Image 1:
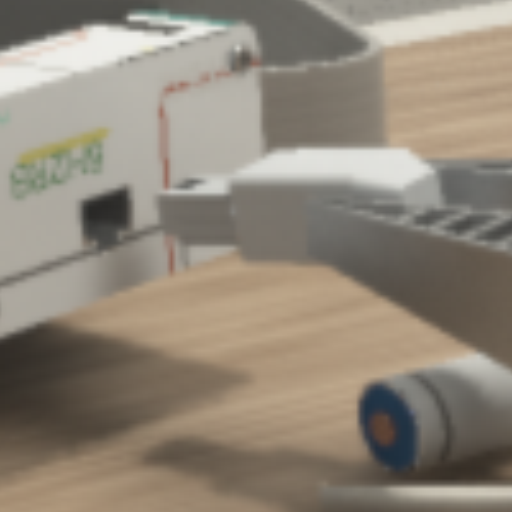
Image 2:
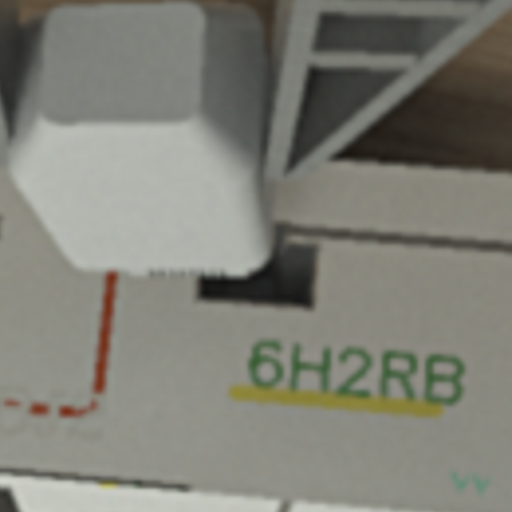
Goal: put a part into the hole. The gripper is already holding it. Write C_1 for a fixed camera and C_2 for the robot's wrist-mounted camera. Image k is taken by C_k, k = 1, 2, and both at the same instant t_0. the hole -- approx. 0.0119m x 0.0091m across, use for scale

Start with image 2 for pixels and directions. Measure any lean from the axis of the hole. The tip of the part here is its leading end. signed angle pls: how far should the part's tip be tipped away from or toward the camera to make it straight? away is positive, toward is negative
-7.5°
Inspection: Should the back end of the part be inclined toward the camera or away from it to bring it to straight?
The back end should be inclined 7.5° away from the camera.
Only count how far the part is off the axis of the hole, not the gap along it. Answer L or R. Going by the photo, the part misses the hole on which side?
L
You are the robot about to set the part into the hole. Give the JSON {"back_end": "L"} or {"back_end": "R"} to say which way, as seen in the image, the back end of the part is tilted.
{"back_end": "L"}
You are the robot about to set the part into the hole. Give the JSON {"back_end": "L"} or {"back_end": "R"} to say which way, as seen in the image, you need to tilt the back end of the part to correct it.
{"back_end": "R"}
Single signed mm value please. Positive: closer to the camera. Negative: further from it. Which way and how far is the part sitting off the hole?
1.3
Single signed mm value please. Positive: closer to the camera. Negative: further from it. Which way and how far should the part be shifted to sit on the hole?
-1.3
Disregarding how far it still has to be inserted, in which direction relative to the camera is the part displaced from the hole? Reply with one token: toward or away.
toward
